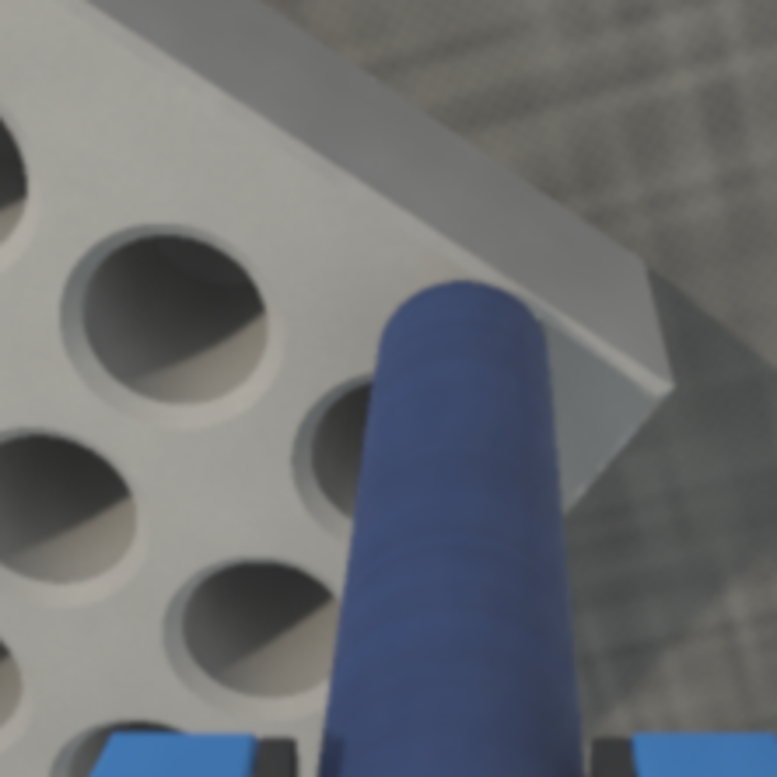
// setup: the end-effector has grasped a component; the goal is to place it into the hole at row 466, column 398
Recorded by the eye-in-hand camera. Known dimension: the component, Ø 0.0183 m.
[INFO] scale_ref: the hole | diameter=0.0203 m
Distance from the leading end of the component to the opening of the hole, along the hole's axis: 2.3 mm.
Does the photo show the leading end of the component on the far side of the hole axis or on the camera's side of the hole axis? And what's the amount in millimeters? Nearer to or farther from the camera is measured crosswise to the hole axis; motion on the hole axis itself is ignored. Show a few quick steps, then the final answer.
Leading end at (463, 360), hole at (398, 466)
Gap along the axis ≈ 2.3 mm
Pushed straight in, it lands at (463, 350)
Its miss has a component of 120.3 px towards the camera
Scale that way ≈ 8.07 px/mm
Offset = 120.3 / 8.07 = 14.9 mm
Answer: camera's side, 14.9 mm
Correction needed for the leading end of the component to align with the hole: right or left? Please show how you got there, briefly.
Leading end at (463, 360), hole at (398, 466)
Gap along the axis ≈ 2.3 mm
Pushed straight in, it lands at (463, 350)
Its miss has a component of 56.4 px right
Scale that way ≈ 9.09 px/mm
Offset = 56.4 / 9.09 = 6.2 mm
Answer: left
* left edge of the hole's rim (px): (309, 460)
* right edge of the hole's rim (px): (488, 473)
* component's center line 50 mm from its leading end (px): (455, 636)
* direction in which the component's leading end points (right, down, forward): [0.02, -0.47, 0.88]
